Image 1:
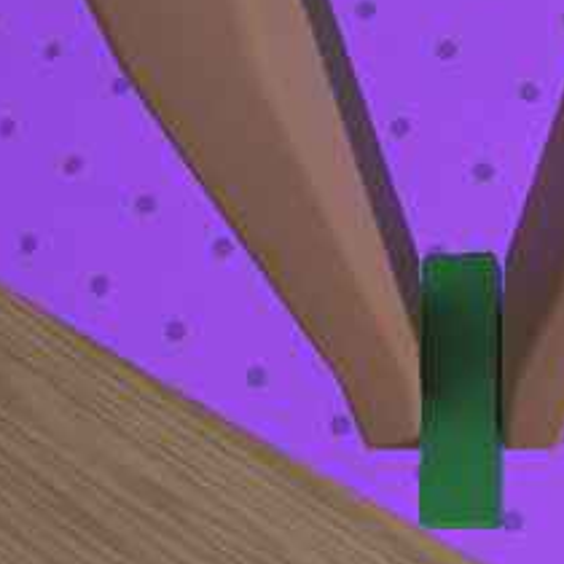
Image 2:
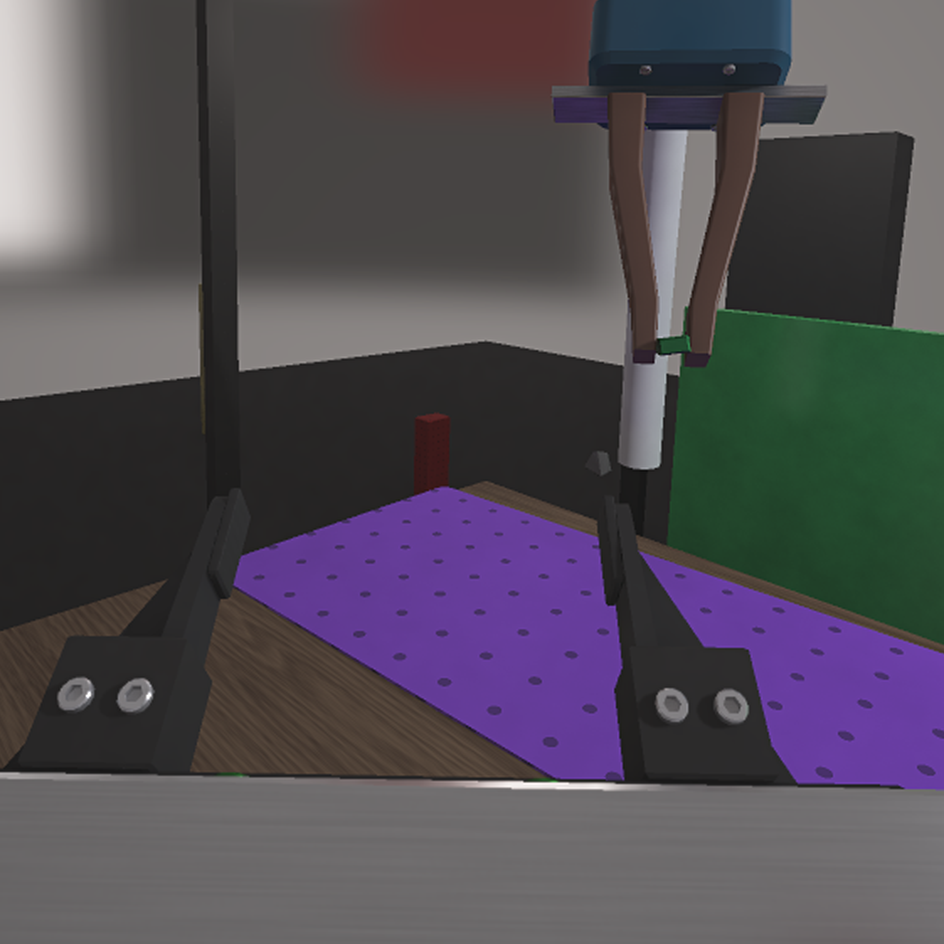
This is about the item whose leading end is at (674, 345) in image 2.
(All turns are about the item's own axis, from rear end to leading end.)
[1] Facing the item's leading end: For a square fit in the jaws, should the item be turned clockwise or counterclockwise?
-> Clockwise
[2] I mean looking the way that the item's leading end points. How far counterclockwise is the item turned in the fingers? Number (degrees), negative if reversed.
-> -12
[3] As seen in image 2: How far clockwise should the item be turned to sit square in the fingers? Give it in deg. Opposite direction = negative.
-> 12
